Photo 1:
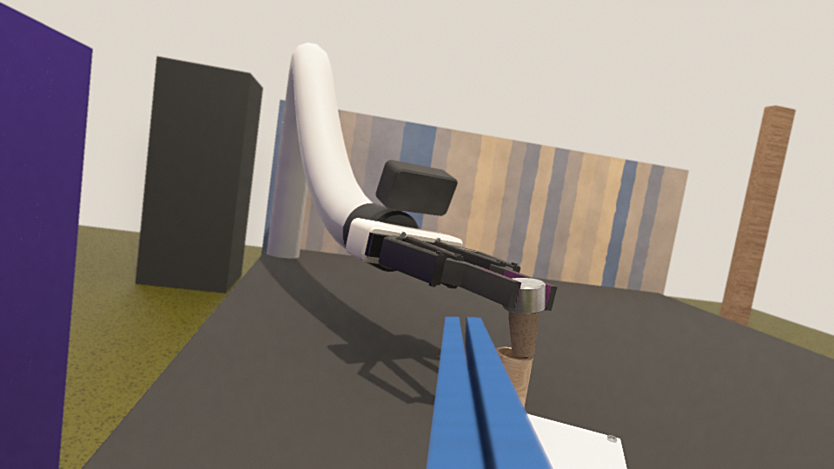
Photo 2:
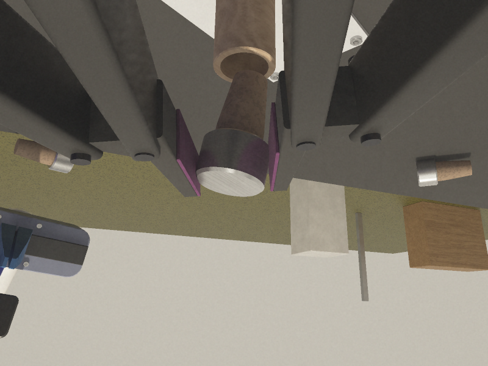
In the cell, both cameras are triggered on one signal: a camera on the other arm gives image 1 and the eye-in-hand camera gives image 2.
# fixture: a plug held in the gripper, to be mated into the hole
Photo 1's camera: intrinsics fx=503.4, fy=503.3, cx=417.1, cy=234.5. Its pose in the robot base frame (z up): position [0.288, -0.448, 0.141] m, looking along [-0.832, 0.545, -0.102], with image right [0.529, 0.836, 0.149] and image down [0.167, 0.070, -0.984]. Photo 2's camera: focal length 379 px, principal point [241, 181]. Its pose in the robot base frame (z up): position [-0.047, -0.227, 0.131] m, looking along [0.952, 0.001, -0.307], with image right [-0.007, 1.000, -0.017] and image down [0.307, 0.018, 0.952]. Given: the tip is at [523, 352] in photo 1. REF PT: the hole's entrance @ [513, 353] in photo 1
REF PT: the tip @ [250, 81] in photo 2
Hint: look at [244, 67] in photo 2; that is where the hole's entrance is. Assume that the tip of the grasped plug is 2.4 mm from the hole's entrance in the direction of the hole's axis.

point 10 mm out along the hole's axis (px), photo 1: [516, 337]
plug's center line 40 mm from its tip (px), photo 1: [523, 288]
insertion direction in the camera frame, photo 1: [-0.15, 0.98, 0.10]
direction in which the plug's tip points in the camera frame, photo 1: [0.02, 0.99, 0.15]
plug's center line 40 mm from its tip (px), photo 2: [230, 175]
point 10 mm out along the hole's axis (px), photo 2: [243, 91]
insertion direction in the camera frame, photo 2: [0.02, -0.95, 0.31]
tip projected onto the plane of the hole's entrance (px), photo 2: [250, 75]
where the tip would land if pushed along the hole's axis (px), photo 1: [522, 356]
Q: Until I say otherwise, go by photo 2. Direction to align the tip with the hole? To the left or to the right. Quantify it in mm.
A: left, 2.5 mm
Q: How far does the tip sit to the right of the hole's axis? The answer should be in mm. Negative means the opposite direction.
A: 2.5
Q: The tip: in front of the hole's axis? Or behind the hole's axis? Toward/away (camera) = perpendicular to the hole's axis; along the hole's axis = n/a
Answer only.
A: behind
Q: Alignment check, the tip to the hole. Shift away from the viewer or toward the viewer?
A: toward
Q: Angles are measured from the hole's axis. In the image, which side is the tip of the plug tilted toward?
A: Right
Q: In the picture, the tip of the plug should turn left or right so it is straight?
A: left
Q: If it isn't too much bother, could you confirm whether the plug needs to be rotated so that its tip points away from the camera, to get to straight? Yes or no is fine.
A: No
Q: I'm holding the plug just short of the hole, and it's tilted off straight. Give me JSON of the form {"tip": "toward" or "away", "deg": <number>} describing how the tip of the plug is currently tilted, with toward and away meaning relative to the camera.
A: {"tip": "away", "deg": 3}
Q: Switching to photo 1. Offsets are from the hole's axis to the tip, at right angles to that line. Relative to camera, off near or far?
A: Near
